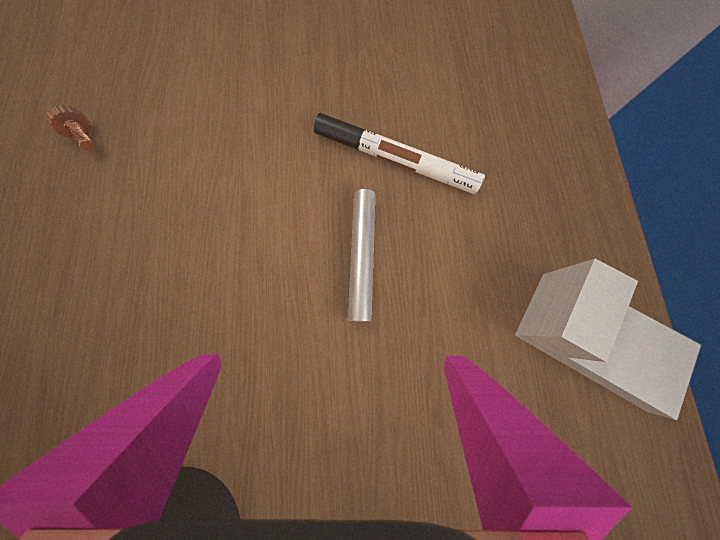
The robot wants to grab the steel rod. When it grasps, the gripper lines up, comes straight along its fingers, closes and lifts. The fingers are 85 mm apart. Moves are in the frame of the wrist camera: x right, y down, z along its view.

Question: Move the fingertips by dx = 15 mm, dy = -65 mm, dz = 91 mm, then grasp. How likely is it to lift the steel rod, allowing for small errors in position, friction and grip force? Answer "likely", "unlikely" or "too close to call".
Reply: unlikely

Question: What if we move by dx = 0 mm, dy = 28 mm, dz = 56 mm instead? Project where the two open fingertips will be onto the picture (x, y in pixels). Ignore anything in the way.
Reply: [269, 376] and [414, 377]

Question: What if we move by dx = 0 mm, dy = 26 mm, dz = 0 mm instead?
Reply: [220, 428] and [444, 429]

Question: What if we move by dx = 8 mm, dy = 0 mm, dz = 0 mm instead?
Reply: [241, 359] and [466, 360]

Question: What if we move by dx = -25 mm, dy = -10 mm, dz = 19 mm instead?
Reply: [185, 323] and [375, 324]

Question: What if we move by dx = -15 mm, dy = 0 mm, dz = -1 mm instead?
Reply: [178, 360] and [405, 361]

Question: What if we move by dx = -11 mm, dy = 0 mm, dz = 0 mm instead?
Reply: [190, 359] and [415, 360]
